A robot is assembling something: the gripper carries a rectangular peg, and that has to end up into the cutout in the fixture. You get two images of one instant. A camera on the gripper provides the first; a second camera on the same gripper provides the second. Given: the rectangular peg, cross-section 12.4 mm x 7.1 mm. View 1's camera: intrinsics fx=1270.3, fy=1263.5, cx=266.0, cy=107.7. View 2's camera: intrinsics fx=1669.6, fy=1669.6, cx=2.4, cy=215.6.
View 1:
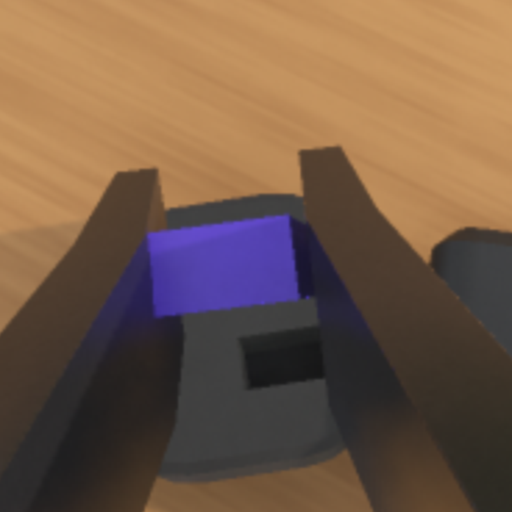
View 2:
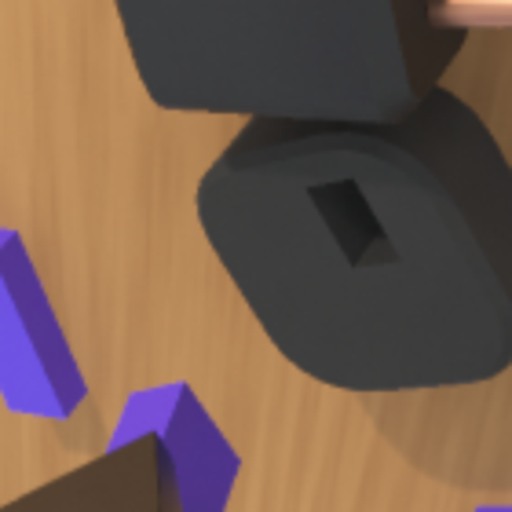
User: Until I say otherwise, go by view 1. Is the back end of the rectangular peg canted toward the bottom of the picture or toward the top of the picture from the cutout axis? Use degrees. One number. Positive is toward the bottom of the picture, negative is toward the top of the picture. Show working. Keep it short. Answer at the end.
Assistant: Tip at [268, 270]
30 mm back along its center line: [228, 266]
If it were straight, that would be at [246, 189]
The difference has a component of 74.6 px toward the bottom of the picture
At about 10.87 px/mm, that's 74.6 / 10.87 = 6.9 mm
Its back end leans asin(6.9 / 30) = 13° that way, so its tip points toward the top of the picture
Answer: 13

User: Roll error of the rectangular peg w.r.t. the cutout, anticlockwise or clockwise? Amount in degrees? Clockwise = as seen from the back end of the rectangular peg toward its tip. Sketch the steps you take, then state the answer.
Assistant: Across its tip, its midline runs from [264, 238] to [272, 302]
Matched to the cutout, that would run from [263, 238] to [273, 302]
So it's rolled about 2° clockwise
Answer: clockwise, 2°

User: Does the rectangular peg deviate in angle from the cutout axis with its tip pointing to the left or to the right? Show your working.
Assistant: Tip at [268, 270]
30 mm back along its center line: [228, 266]
If it were straight, that would be at [246, 189]
The difference has a component of 17.8 px to the left
At about 11.27 px/mm, that's 17.8 / 11.27 = 1.6 mm
Its back end leans asin(1.6 / 30) = 3° that way, so its tip points to the right
Answer: right

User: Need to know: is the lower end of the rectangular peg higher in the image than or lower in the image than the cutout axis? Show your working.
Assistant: Tip at [268, 270], cutout at [285, 356]
Gap along the axis ≈ 37.2 mm
Pushed straight in, it lands at [285, 335]
Its miss has a component of 21.4 px toward the top of the picture
Scale that way ≈ 7.22 px/mm
Offset = 21.4 / 7.22 = 3.0 mm
Answer: higher
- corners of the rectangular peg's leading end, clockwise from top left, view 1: [209, 245], [319, 231], [327, 295], [217, 309]
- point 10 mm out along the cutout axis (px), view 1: [281, 343]
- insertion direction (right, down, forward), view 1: [0.07, 0.36, 0.93]
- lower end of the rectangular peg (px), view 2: [186, 427]
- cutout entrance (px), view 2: [353, 224]
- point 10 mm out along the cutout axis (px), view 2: [317, 275]
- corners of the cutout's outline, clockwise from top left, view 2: [304, 188], [353, 177], [402, 261], [353, 269]
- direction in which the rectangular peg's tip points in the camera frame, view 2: [0.35, -0.61, 0.71]
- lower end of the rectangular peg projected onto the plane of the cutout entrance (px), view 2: [332, 225]

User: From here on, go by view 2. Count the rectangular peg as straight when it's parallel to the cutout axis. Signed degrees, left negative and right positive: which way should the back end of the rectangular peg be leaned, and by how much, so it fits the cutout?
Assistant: -11°

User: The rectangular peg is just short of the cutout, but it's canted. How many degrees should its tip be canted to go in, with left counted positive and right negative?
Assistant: -11°
